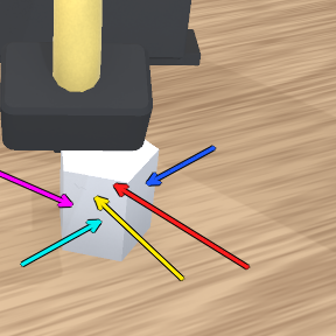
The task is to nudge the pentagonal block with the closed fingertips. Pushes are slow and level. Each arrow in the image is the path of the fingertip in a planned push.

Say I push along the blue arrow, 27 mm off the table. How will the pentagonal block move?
It slides, and turns clockwise by about 30° (seen from above).
